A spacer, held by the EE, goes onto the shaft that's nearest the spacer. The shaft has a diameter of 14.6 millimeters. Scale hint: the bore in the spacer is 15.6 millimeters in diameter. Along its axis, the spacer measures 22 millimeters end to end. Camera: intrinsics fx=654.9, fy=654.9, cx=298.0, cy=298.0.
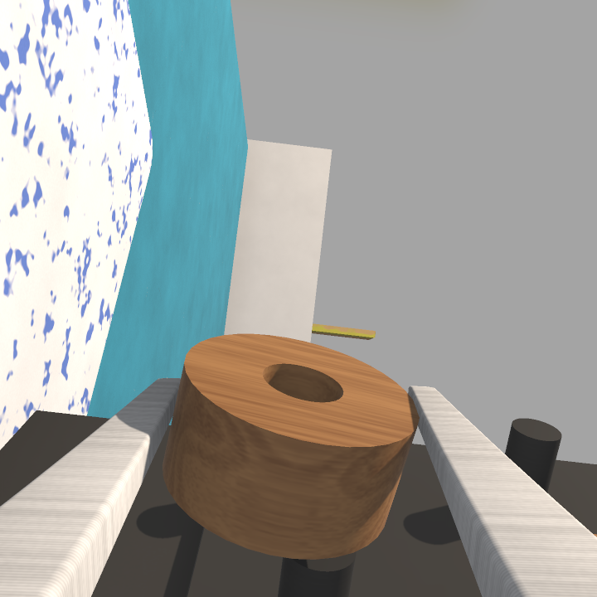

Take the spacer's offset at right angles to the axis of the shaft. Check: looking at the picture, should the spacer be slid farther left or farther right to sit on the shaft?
Farther right
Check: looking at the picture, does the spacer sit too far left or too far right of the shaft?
Too far left
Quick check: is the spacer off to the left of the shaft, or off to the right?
It's off to the left.
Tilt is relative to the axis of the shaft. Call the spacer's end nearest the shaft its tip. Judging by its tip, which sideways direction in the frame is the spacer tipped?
Left
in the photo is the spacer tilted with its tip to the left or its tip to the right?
left
